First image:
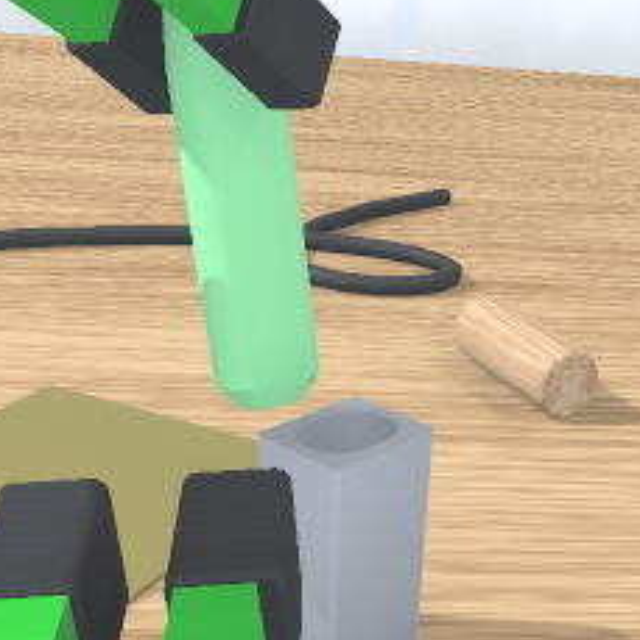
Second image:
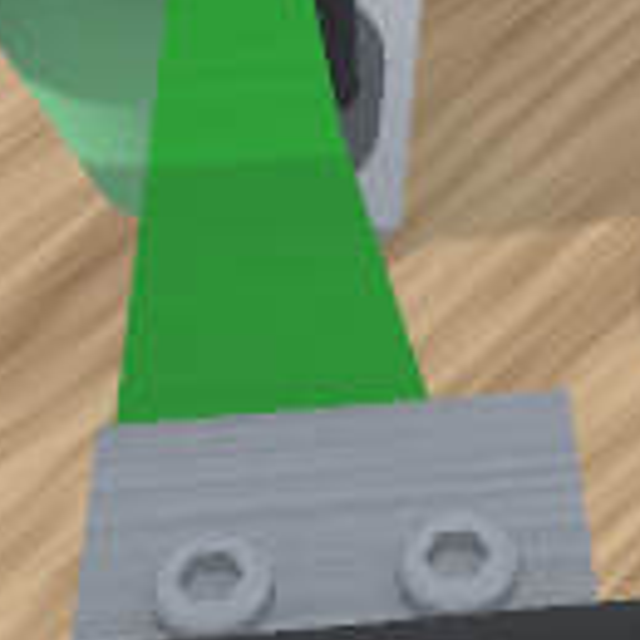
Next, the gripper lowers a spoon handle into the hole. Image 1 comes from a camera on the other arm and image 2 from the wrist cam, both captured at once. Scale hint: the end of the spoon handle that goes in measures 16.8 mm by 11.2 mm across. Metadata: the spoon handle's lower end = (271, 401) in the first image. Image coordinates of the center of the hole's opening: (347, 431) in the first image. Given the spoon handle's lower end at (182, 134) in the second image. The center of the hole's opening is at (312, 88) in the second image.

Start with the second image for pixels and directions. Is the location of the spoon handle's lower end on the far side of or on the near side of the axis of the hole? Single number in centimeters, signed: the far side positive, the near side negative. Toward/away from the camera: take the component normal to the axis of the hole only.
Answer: -0.89
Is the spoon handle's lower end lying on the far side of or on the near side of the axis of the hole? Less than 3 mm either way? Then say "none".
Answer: Near side
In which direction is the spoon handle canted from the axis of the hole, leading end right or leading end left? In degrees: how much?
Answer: Right, 11.2 degrees
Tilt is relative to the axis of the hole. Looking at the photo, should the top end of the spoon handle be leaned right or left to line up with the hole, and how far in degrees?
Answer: Right, 11.2°
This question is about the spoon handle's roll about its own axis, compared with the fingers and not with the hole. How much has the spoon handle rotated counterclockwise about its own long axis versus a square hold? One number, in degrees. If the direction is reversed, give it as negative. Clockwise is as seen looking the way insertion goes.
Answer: -28.7
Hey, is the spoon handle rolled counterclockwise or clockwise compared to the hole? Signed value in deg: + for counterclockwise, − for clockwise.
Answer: -20.3
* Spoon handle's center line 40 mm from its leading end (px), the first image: (234, 137)
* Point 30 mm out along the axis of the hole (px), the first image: (355, 245)
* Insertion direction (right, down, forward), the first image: [-0.09, 0.85, 0.52]
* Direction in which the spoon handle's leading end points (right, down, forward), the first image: [0.07, 0.91, 0.41]
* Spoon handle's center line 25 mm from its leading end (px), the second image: (137, 41)
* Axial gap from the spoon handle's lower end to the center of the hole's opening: 0.33 cm
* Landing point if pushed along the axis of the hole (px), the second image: (179, 144)
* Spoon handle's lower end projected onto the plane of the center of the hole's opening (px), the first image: (271, 421)
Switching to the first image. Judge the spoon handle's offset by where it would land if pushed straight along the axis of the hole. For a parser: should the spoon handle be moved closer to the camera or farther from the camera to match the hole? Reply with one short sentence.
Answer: It should be moved closer to the camera.
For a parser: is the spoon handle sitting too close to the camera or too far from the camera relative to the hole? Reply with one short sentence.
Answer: It is too far from the camera.
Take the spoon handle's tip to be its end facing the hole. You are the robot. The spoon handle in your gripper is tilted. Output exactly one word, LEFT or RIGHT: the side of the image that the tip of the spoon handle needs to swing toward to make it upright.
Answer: LEFT
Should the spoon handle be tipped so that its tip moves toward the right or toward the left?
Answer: Its tip should move toward the left.
